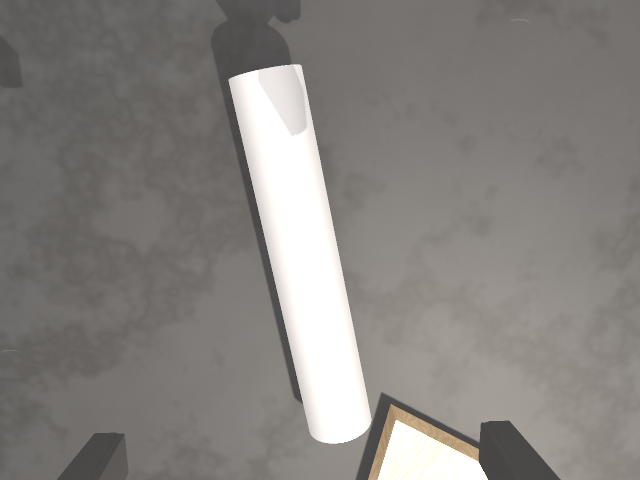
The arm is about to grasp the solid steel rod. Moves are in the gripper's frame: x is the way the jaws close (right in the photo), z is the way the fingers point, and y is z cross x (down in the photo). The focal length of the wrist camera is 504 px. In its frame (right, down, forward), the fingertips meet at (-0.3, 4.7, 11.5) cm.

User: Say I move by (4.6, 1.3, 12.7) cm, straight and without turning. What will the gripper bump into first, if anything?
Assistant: The solid steel rod
